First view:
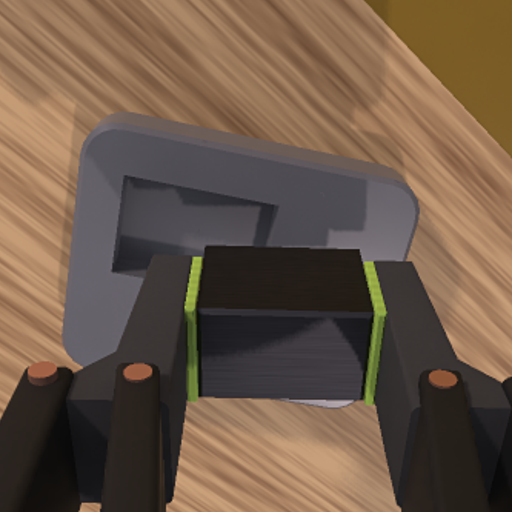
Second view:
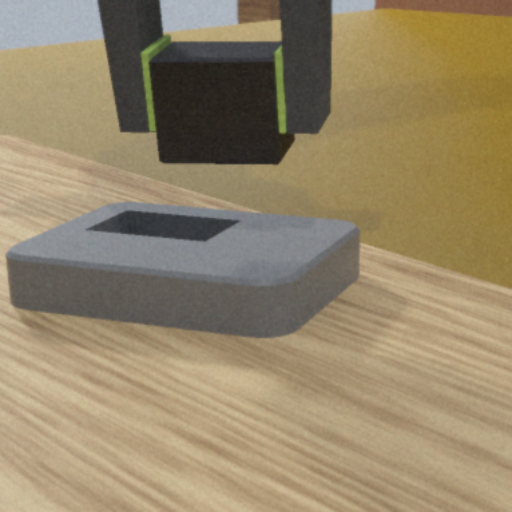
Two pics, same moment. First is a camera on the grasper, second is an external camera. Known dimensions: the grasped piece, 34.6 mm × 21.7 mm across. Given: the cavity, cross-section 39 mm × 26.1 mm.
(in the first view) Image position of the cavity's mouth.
(194, 239)
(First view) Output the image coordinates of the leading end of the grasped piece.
(280, 287)
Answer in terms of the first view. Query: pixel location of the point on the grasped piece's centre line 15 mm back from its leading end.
(281, 321)
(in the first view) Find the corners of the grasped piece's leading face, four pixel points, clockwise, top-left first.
(209, 247), (354, 251), (346, 325), (210, 322)
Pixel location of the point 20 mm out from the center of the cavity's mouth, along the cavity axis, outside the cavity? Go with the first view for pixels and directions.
(189, 268)
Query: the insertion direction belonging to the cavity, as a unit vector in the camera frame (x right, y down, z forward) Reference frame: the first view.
[-0.04, -0.45, 0.89]
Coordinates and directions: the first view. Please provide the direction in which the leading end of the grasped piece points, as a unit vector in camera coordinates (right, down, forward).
[-0.02, -0.55, 0.84]
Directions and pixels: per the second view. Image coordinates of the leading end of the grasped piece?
(228, 153)
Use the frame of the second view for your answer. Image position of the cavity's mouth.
(164, 225)
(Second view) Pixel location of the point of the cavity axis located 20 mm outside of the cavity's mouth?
(160, 158)
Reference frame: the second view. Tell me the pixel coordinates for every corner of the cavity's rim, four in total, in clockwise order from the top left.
(84, 230), (127, 210), (241, 220), (205, 241)
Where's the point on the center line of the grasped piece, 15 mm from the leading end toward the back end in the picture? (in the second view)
(224, 101)
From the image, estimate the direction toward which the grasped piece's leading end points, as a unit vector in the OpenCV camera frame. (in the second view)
[0.04, 0.88, 0.47]
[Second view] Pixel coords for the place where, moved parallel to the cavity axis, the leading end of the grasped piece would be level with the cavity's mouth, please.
(231, 230)
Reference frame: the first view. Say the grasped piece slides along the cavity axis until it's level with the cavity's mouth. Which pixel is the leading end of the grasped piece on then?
(276, 253)
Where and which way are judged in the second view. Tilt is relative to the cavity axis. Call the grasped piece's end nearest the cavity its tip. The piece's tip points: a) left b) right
b
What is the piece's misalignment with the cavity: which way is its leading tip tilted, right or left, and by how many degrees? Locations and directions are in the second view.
Right, 2.9 degrees
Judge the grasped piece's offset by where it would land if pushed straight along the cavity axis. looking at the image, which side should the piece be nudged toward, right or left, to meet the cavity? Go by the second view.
left
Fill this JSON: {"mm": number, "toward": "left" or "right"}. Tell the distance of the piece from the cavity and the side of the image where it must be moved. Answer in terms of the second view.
{"mm": 20, "toward": "left"}
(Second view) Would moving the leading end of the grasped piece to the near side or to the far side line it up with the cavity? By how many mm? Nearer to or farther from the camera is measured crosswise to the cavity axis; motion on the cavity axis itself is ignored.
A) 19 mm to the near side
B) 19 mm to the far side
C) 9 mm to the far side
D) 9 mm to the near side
C
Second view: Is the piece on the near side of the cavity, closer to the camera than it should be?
Yes
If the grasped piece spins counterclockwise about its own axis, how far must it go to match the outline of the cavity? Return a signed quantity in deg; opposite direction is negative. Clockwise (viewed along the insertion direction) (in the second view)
-10.2
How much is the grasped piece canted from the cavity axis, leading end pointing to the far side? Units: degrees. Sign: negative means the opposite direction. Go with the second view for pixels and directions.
5.6
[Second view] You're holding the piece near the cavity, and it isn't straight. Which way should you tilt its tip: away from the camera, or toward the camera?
toward
